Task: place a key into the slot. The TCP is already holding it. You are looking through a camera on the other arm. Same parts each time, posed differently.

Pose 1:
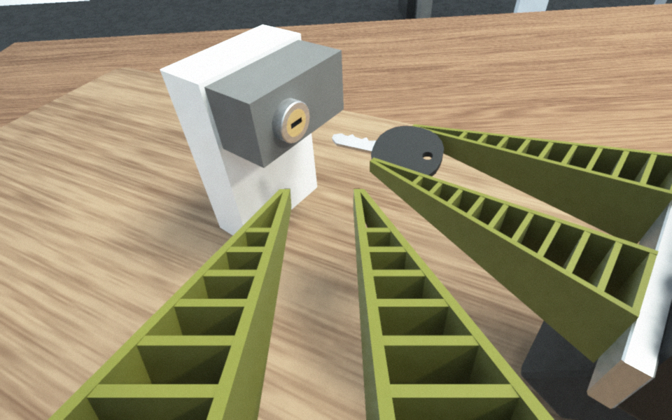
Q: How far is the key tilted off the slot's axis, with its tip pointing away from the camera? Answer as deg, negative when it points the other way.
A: -9
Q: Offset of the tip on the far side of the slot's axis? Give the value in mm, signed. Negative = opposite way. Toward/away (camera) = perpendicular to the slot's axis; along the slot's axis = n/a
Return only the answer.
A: 4.1
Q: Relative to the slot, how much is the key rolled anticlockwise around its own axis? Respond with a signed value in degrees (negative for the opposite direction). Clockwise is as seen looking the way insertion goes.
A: 14
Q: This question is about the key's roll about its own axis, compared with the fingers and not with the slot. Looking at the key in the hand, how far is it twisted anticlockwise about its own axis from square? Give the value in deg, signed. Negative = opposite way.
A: 14

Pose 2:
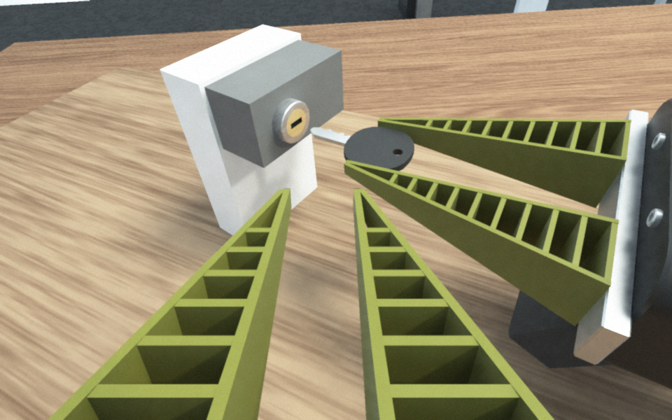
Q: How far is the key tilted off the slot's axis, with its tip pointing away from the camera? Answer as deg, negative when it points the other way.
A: -5
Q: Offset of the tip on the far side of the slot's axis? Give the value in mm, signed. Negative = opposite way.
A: 4.0
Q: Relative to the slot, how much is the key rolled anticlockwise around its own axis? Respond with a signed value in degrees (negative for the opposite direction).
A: 2
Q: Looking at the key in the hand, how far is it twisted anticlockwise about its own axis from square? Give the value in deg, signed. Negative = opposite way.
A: -3

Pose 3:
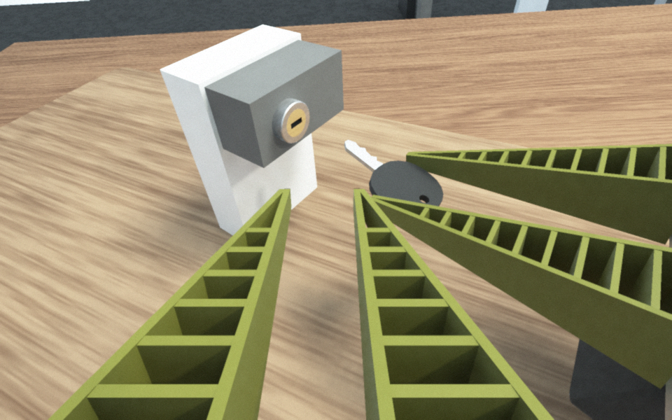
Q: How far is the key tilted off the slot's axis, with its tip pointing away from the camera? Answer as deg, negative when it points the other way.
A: -2
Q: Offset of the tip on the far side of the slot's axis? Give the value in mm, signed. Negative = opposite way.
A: 3.4
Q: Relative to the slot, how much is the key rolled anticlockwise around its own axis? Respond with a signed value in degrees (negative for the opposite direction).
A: -5
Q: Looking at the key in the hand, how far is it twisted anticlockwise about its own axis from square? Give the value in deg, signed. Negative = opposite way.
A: -3

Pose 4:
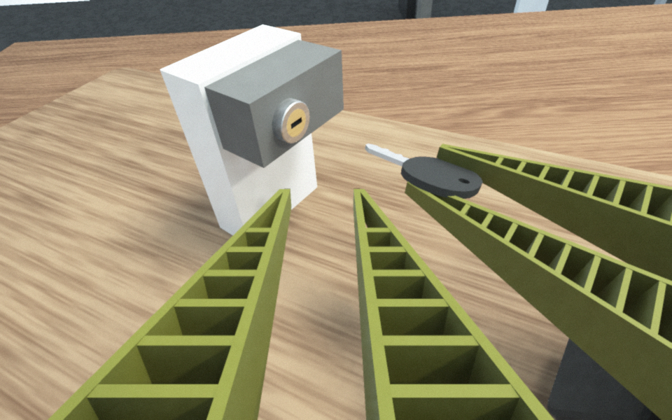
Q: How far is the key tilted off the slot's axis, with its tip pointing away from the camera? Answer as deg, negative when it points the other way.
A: 1
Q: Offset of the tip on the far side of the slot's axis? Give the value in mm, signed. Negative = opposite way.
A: 1.3
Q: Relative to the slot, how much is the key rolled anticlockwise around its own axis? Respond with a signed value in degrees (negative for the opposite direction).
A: -18
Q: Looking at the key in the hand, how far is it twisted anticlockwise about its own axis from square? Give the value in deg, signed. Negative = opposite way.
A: -18

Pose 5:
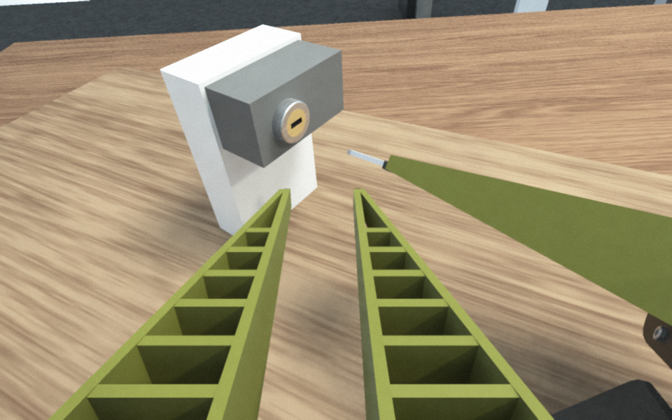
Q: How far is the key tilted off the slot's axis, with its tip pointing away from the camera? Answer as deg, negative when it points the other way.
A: 2
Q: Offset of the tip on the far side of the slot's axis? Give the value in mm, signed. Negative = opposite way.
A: 2.9
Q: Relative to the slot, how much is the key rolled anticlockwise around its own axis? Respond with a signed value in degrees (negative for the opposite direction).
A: -37
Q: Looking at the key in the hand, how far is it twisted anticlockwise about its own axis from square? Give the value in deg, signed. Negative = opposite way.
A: 5

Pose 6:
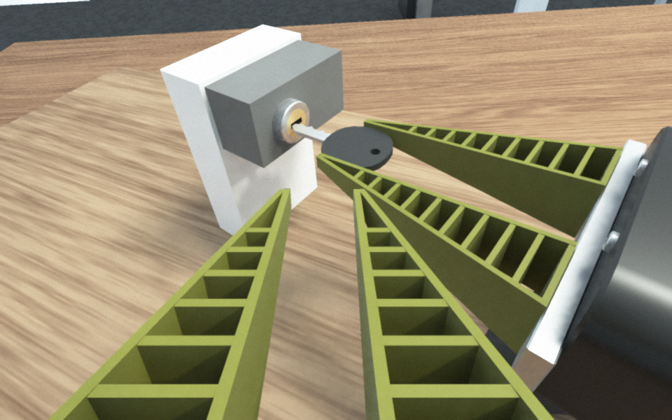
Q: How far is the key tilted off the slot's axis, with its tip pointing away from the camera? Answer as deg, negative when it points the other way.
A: -2
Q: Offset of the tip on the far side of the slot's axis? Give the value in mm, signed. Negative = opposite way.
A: -1.2
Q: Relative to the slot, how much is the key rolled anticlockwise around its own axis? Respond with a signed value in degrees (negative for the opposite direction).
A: 0
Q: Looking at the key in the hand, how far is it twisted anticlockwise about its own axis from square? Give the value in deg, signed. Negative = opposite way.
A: 0

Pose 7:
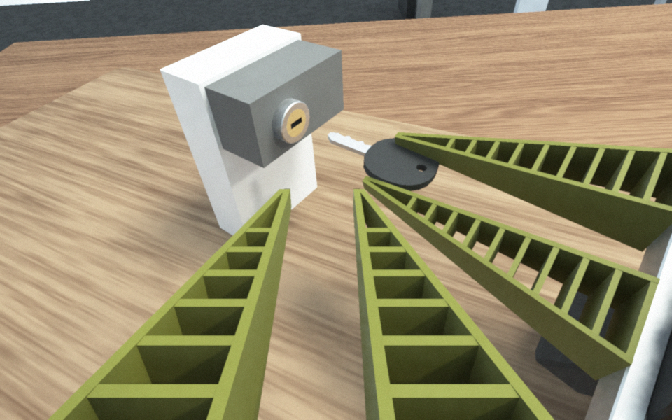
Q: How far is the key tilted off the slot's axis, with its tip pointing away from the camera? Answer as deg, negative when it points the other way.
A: -7
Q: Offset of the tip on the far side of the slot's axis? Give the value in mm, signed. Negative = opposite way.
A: -1.4
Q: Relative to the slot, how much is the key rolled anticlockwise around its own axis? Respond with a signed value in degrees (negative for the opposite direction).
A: -1
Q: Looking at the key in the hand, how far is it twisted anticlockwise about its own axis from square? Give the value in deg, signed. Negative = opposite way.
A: -18

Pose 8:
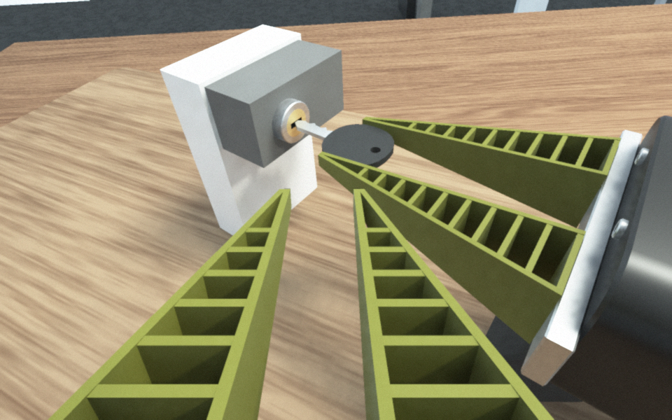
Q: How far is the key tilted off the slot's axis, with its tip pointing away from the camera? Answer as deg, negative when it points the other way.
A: 0
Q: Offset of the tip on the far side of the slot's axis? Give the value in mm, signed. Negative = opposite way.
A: 0.0
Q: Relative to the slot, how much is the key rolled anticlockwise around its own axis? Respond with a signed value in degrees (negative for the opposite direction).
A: 0
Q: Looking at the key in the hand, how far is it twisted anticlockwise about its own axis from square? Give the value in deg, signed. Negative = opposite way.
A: 0
